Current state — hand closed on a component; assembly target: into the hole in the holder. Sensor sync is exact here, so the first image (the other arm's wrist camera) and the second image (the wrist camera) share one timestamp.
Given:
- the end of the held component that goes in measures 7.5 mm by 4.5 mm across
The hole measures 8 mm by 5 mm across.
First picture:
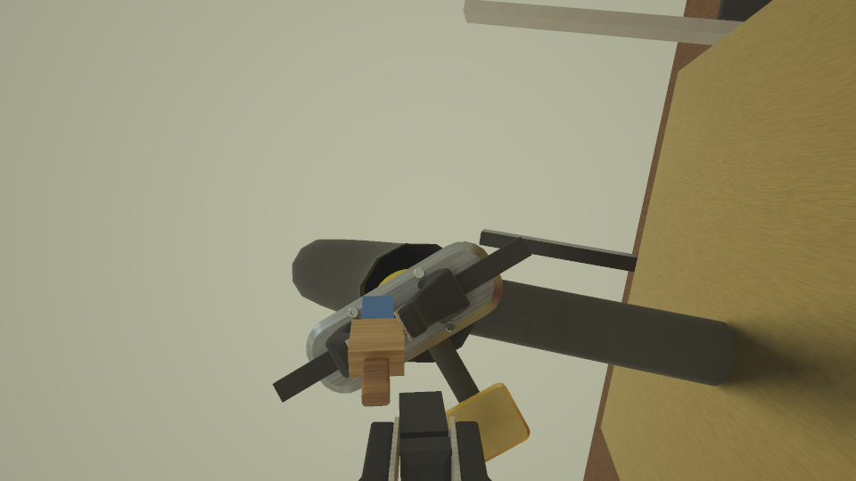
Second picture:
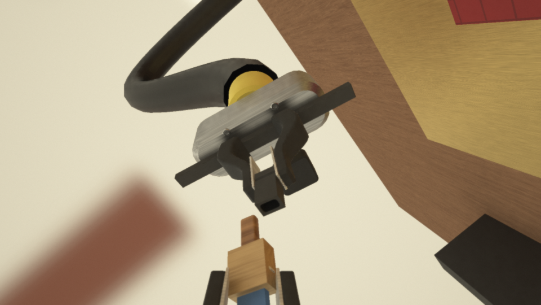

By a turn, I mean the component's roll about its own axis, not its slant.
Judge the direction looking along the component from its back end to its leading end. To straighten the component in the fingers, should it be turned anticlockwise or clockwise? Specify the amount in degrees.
31° clockwise
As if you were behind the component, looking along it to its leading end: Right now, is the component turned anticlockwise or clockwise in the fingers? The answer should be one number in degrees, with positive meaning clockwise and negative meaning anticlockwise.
-31
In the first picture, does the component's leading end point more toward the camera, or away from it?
toward
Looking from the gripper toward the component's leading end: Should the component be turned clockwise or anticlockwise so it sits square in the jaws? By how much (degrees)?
31° clockwise
